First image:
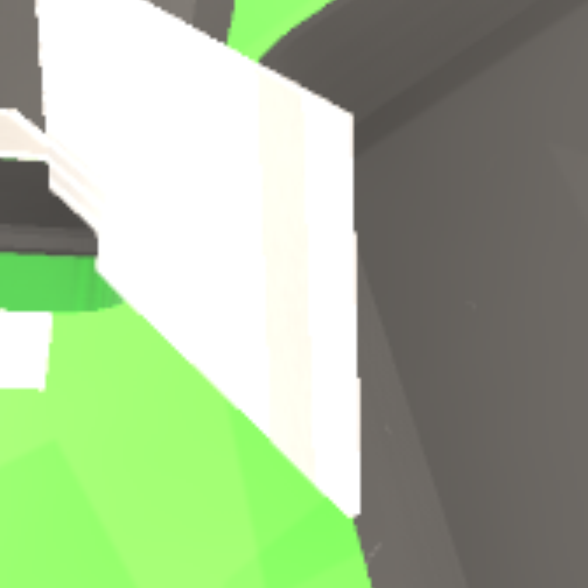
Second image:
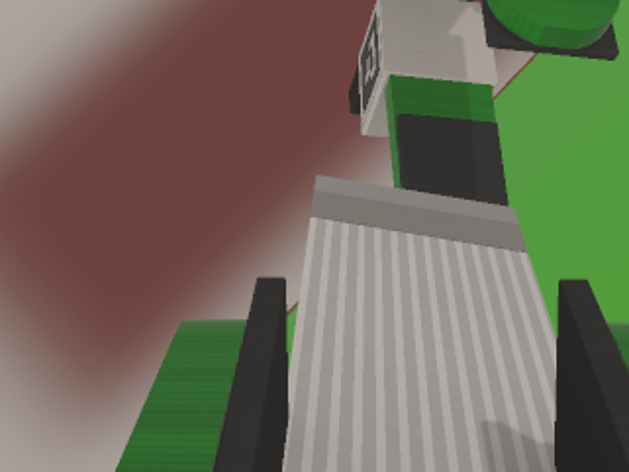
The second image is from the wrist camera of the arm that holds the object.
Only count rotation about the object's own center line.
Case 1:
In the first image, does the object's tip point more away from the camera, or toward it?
toward
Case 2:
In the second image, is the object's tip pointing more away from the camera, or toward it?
away
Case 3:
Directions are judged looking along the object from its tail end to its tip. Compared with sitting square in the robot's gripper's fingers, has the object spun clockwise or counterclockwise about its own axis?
clockwise
